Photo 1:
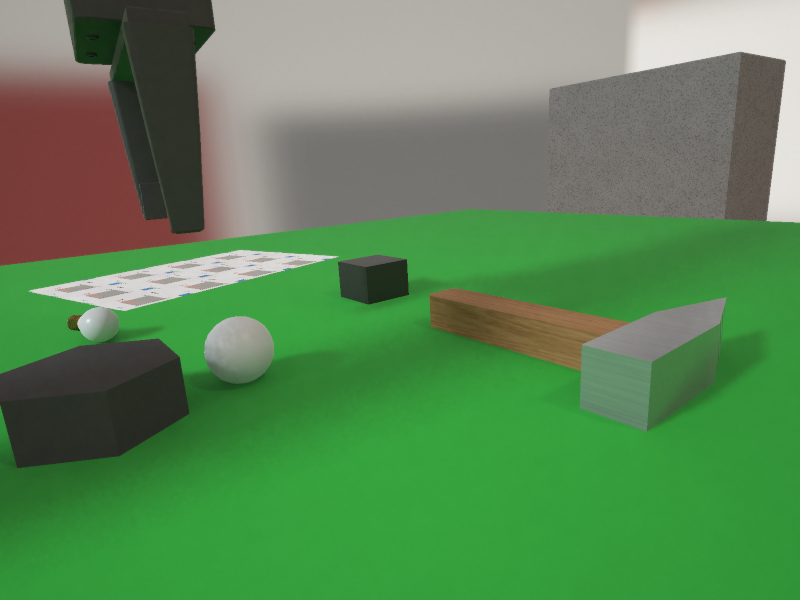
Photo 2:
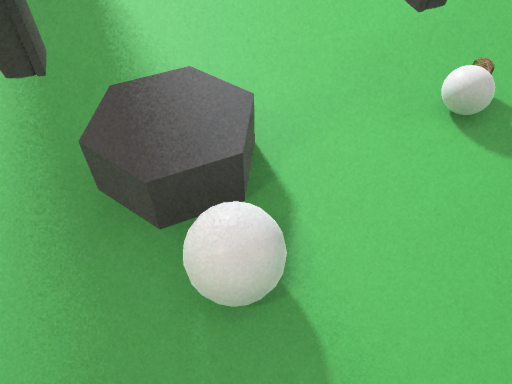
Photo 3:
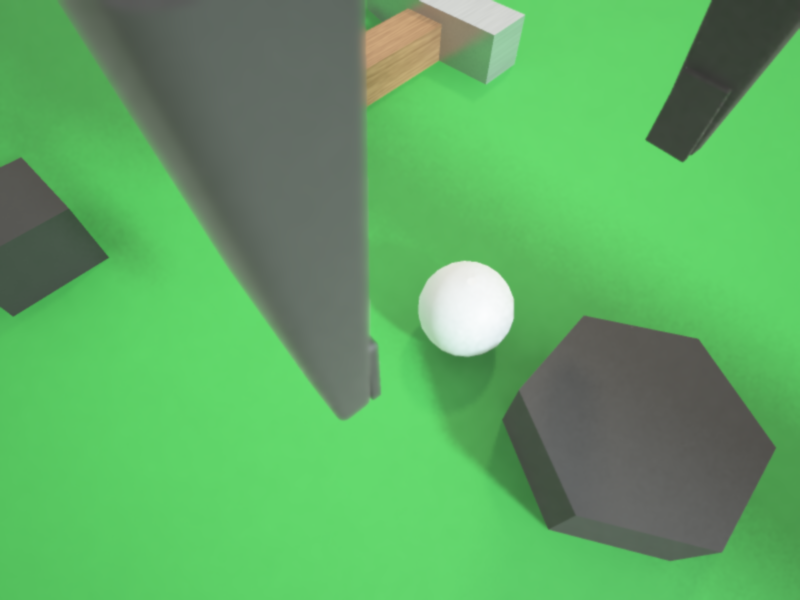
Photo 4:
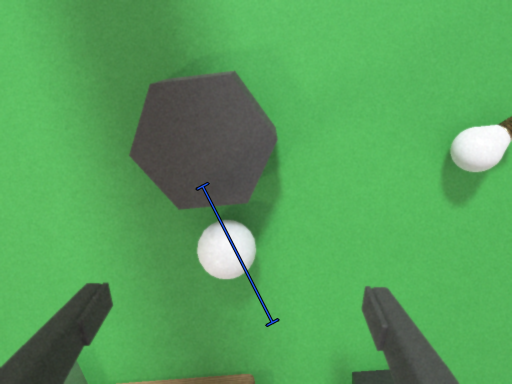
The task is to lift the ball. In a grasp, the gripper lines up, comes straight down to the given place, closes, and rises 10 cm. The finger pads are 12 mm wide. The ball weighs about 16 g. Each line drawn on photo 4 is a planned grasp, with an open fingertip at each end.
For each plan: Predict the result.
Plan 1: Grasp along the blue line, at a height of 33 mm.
It slips out of the fingers as they lift.
